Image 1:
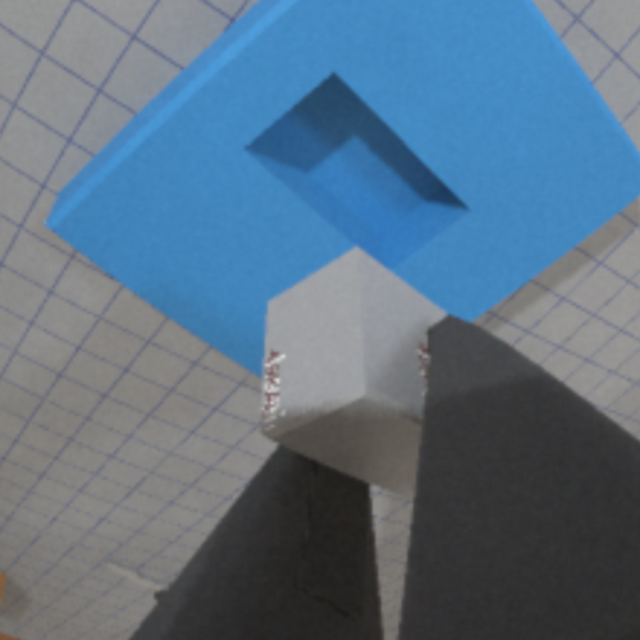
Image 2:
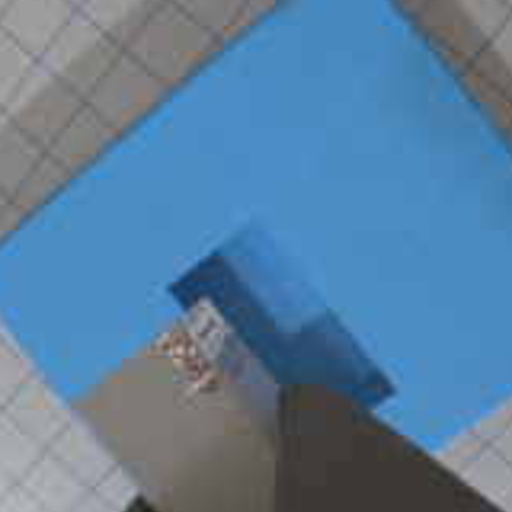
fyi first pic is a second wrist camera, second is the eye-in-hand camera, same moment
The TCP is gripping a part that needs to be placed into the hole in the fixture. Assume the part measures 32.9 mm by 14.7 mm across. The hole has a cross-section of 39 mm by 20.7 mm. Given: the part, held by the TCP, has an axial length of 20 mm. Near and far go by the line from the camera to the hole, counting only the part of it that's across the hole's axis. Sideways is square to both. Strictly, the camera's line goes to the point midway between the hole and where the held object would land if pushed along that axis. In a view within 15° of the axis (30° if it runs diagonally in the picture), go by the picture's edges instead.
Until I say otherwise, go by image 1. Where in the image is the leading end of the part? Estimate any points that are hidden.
[398, 331]
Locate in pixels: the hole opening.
[363, 181]
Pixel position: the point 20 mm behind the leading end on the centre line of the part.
[413, 465]
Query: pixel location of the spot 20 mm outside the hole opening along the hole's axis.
[379, 251]
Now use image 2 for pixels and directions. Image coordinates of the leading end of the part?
[245, 433]
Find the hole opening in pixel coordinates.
[281, 341]
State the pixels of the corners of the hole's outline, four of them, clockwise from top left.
[165, 287], [257, 216], [397, 391], [303, 454]
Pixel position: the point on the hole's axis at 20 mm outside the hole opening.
[264, 382]
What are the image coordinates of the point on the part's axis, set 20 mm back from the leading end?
[228, 494]
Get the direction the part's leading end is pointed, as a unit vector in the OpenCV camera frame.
[0.08, 0.10, 0.99]
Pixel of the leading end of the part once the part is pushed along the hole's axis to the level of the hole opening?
[282, 342]
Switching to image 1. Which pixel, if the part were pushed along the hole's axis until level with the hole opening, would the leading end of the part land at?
[362, 181]
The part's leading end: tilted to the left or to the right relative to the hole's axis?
right
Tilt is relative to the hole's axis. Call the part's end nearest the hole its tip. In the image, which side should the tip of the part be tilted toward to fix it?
Left
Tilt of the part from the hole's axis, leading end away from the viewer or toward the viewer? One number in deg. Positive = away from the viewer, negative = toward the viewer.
-6
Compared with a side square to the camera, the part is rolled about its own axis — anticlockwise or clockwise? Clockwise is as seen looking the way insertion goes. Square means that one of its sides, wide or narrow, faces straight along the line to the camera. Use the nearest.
anticlockwise
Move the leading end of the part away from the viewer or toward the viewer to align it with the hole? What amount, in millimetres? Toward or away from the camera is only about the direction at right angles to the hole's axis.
0 mm
